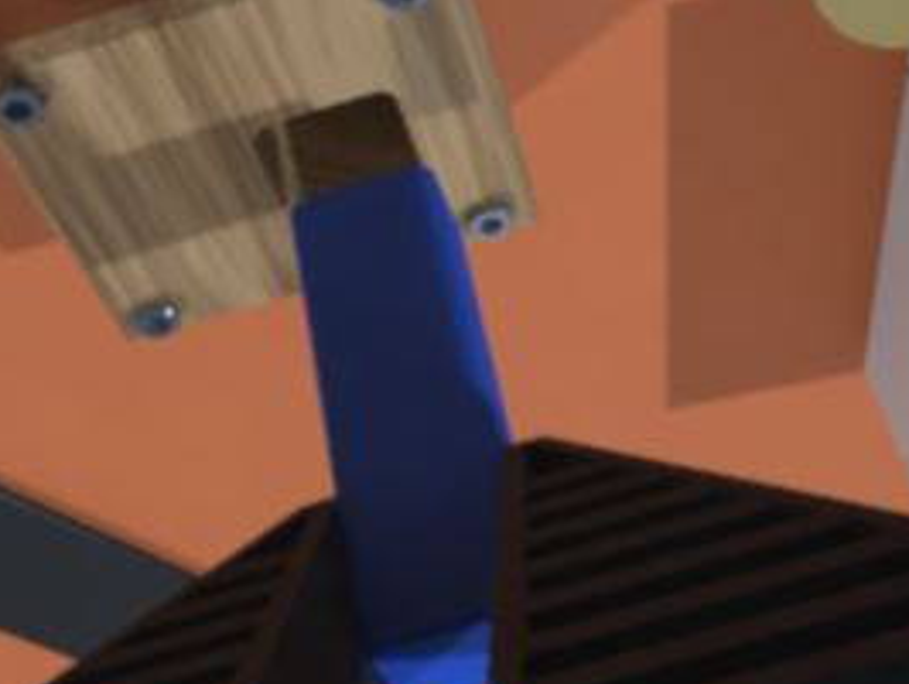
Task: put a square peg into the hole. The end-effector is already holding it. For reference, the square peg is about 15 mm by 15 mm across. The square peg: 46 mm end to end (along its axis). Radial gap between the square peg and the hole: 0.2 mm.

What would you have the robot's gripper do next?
Tilt the square peg's rear end 5° closer to the camera, pivoting on its tip. Shift the square peg 2.3 mm left and 2.3 mm farther from the camera. Then push it straight in.
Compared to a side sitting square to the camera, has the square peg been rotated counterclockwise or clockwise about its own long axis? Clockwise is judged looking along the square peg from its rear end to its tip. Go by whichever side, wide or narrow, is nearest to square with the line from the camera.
counterclockwise
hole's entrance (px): [343, 159]
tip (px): [376, 220]
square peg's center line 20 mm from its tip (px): [411, 391]
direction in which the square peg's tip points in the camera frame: [-0.19, -0.73, 0.65]
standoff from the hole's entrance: 11.4 mm
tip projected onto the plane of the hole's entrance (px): [361, 141]
